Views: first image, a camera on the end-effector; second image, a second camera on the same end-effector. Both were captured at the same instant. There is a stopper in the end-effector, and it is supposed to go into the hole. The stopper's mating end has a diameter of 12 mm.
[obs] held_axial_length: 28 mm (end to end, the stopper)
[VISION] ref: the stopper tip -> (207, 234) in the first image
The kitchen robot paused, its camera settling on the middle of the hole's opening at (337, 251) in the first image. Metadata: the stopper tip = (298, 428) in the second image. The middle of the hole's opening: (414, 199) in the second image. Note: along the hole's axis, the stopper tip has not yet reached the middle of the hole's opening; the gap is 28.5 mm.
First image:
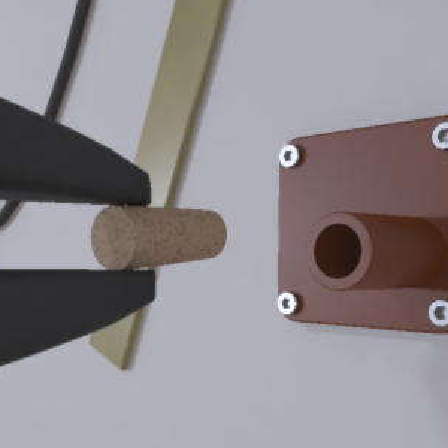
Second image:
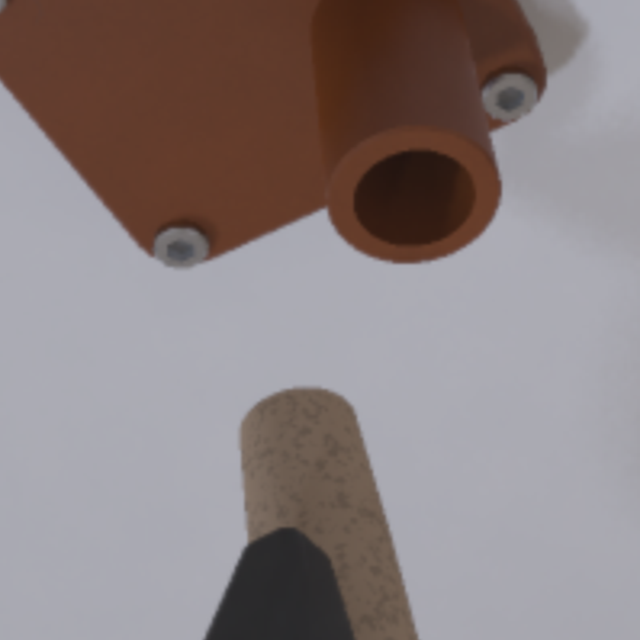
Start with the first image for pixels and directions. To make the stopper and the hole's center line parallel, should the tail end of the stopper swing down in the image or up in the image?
Up
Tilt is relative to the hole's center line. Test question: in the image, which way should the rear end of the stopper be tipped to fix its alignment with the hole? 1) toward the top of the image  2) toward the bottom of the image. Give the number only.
1
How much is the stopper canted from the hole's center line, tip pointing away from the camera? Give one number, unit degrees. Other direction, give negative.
4
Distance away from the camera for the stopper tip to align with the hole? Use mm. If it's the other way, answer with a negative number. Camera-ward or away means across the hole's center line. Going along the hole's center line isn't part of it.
-13.4
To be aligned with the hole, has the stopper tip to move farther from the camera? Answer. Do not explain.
No
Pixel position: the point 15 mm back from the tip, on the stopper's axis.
(160, 236)
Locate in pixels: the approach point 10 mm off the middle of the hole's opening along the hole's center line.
(310, 250)
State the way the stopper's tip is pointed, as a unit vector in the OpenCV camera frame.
[0.74, -0.07, 0.67]
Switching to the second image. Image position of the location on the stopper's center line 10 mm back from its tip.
(314, 514)
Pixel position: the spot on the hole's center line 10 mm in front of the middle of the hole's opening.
(425, 262)
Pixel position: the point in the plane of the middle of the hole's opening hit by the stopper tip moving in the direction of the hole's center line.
(285, 228)
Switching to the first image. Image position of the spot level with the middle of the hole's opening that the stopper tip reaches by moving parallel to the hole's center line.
(290, 237)
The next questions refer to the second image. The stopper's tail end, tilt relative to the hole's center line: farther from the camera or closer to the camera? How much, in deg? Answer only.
1 deg farther
